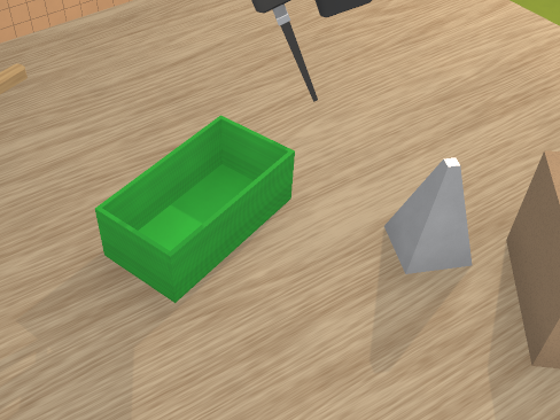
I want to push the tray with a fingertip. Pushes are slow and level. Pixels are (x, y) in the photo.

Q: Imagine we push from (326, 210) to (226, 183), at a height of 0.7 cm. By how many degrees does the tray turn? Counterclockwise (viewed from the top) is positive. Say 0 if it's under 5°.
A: 42
